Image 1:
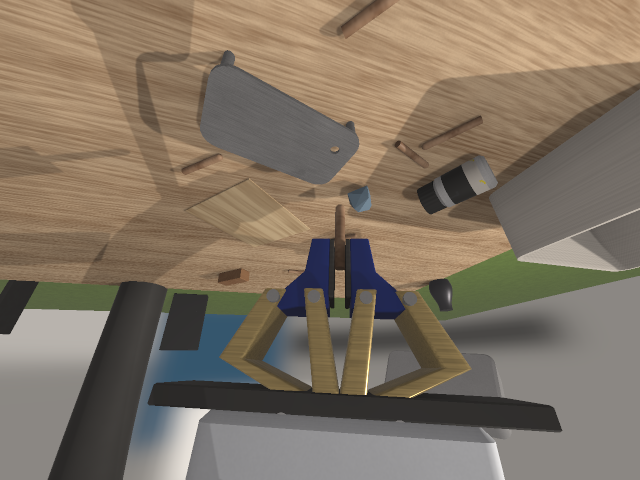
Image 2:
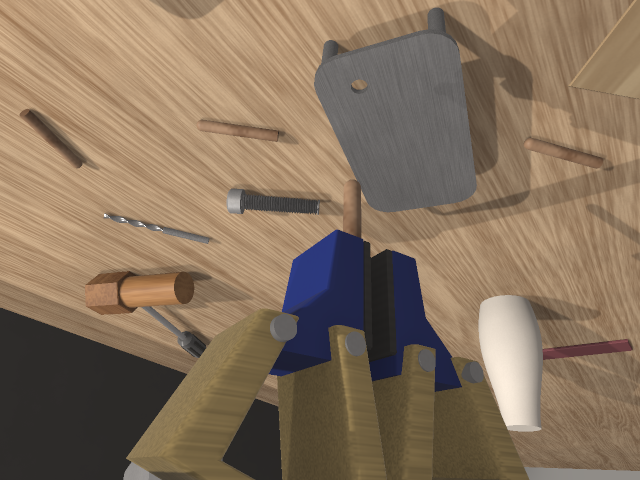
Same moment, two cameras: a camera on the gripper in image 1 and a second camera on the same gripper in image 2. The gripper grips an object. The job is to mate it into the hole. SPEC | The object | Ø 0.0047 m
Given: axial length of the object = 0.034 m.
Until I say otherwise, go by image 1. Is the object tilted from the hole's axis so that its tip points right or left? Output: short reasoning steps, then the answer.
Tip at x=340, y=205
30 mm back along its center line: x=339, y=260
If it were straight, that would be at x=344, y=260
The difference has a component of 4.8 px left
At about 2.28 px/mm, that's 4.8 / 2.28 = 2.1 mm
Its back end leans asin(2.1 / 30) = 4° that way, so its tip points right
Final answer: Right
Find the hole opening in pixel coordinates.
x=334, y=150
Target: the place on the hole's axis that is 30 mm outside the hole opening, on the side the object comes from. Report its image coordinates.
x=338, y=190
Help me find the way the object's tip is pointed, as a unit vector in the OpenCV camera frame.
[0.04, -0.88, 0.48]
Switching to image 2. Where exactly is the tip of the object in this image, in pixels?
x=352, y=181
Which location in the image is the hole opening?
x=359, y=86
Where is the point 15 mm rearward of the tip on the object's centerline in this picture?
x=352, y=228
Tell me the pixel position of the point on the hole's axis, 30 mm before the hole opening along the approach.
x=354, y=156
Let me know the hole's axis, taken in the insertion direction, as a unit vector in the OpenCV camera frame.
[0.09, -0.85, 0.52]
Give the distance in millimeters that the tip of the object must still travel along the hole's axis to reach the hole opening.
39.5 mm
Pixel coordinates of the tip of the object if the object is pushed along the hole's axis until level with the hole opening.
x=358, y=86
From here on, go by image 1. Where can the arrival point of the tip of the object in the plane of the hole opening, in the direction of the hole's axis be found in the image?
x=335, y=150
